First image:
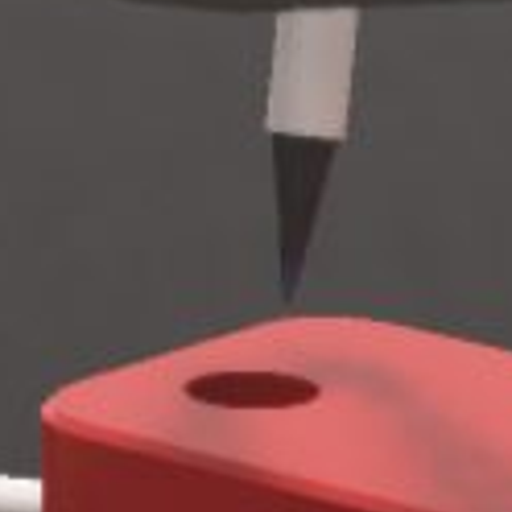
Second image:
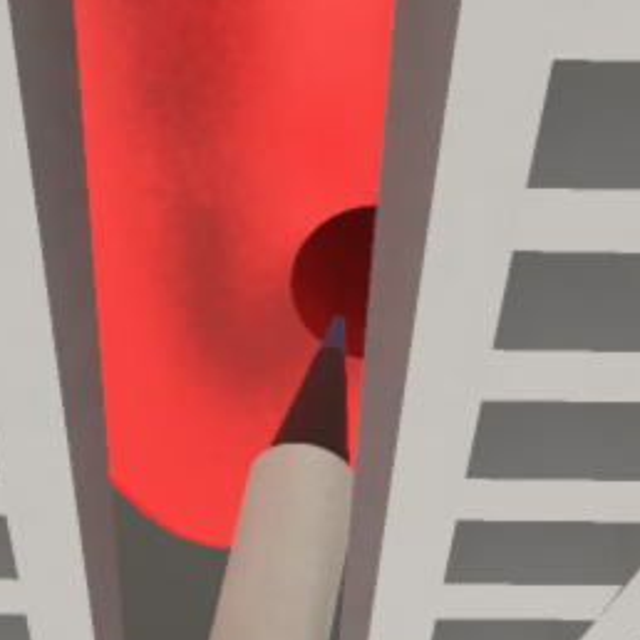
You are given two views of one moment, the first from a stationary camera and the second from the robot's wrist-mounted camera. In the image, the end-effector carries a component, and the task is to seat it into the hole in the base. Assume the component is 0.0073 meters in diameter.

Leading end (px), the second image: (339, 319)

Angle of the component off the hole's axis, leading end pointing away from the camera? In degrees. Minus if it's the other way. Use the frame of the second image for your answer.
-11

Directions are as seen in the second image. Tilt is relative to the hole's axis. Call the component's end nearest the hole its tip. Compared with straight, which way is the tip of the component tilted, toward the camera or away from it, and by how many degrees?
Toward the camera, 11°
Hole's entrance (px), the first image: (252, 389)
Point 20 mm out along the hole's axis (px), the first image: (256, 186)
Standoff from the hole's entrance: 9.2 mm

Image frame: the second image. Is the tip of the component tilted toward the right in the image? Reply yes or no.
yes

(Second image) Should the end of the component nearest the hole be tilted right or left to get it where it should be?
left
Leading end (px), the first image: (287, 303)
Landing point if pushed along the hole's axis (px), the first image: (285, 396)

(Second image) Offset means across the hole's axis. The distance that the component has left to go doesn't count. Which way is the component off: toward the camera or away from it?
Toward the camera, 2.5 mm.

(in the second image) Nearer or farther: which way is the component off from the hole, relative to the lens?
Nearer
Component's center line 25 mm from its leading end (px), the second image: (281, 584)
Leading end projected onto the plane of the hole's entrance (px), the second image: (342, 254)
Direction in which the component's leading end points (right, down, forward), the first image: [-0.12, 0.99, 0.09]
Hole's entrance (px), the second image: (376, 285)
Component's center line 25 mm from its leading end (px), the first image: (315, 39)
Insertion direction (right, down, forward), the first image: [-0.08, 0.95, 0.31]
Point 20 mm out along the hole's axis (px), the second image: (373, 436)
